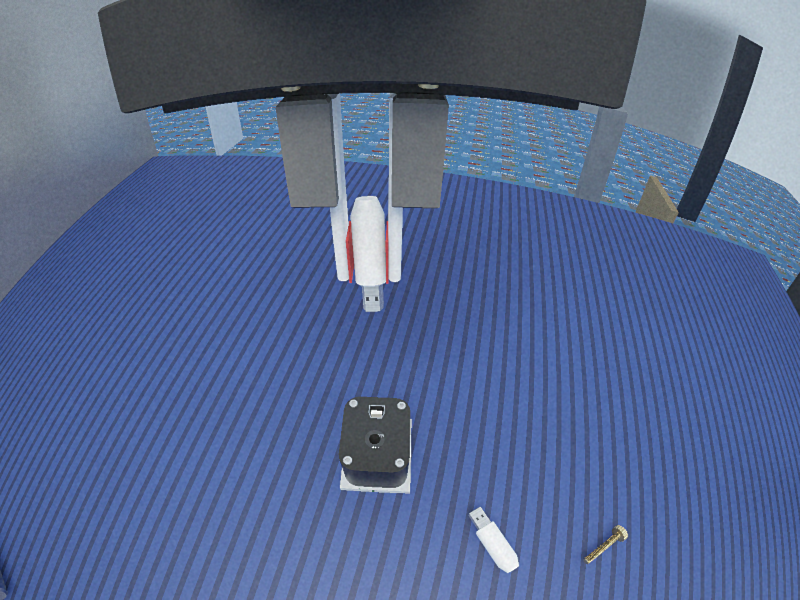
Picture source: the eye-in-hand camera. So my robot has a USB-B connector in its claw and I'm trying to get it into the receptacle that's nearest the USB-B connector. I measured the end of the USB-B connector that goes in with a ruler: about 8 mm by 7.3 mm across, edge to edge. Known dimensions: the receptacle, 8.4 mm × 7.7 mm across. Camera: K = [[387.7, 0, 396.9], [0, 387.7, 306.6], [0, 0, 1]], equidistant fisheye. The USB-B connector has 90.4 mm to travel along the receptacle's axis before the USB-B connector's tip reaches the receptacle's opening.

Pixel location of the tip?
[373, 307]

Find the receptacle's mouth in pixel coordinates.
[376, 411]

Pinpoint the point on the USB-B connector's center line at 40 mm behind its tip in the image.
[367, 209]

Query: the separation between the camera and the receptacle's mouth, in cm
23.1 cm

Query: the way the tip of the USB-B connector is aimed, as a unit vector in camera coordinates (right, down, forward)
[0.04, 0.89, 0.46]

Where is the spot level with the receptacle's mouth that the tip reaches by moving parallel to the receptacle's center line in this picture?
[378, 411]

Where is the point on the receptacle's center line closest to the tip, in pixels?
[370, 307]

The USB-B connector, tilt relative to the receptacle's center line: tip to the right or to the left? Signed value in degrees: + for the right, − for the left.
1

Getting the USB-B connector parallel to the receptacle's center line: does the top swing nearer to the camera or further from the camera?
nearer

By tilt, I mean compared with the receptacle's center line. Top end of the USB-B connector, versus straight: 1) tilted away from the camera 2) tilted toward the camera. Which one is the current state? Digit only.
1
